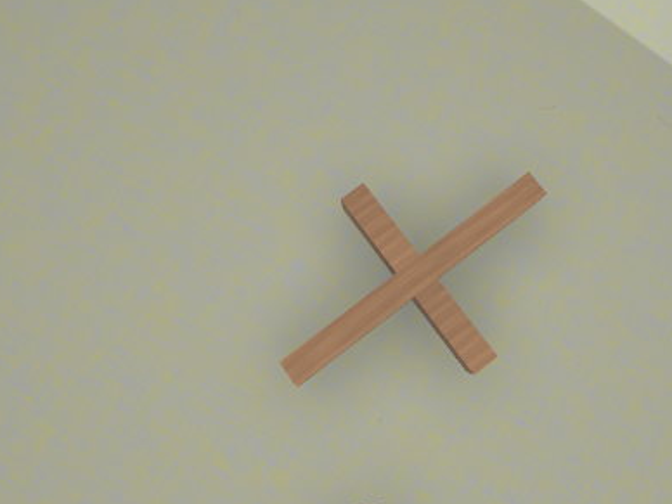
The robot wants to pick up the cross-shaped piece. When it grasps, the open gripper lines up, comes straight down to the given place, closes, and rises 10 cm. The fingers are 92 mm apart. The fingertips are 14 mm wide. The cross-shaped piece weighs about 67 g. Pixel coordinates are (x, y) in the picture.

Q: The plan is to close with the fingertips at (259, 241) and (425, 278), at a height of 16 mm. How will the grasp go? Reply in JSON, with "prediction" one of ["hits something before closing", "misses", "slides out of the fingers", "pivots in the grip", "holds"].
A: {"prediction": "hits something before closing"}
